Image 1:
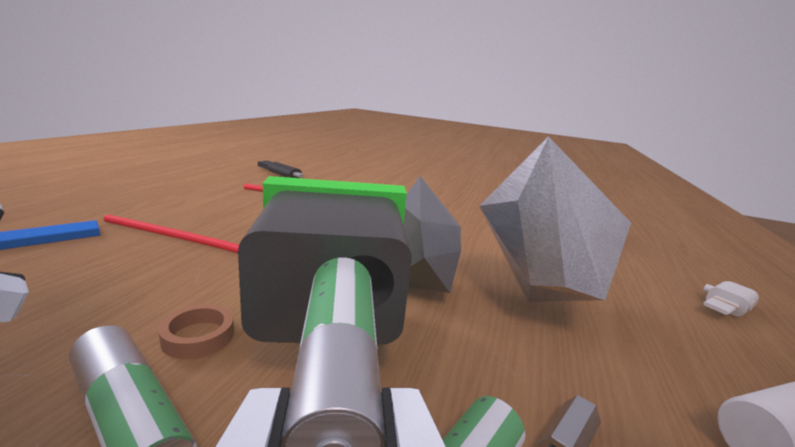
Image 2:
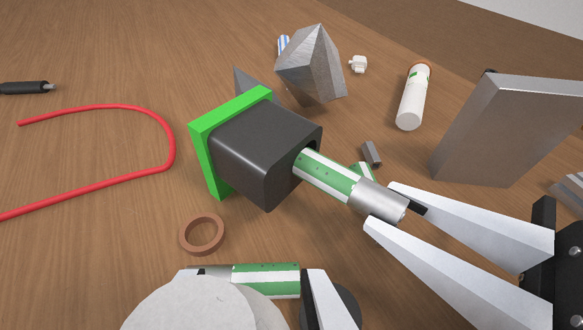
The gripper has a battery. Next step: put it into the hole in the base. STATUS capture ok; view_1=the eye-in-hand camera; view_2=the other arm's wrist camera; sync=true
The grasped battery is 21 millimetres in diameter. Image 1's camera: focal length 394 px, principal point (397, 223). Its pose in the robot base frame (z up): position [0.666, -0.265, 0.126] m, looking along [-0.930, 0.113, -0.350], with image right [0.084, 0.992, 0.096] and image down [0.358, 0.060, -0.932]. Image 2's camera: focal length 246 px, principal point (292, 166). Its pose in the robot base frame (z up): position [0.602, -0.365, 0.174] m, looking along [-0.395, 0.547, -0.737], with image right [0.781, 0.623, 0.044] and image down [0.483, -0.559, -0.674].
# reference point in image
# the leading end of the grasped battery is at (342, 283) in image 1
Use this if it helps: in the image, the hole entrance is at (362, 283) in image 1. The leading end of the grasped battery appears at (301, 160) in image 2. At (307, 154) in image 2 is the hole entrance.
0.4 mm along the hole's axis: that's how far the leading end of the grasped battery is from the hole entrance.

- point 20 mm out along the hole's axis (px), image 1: (363, 314)
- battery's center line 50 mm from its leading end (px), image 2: (368, 198)
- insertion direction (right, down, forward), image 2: [-0.78, -0.48, 0.39]
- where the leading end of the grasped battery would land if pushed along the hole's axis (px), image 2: (300, 160)
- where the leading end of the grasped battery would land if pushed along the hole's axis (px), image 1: (342, 282)
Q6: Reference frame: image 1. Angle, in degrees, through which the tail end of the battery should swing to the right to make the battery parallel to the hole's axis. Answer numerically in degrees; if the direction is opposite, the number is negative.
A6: -1
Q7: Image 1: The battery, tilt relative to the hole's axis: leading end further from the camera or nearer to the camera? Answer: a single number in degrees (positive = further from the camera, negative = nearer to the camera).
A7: 1
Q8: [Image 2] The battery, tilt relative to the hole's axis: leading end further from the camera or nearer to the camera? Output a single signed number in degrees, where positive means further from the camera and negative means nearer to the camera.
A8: 1
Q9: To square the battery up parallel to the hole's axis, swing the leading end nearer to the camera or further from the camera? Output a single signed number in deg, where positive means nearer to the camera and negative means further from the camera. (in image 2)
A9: 1
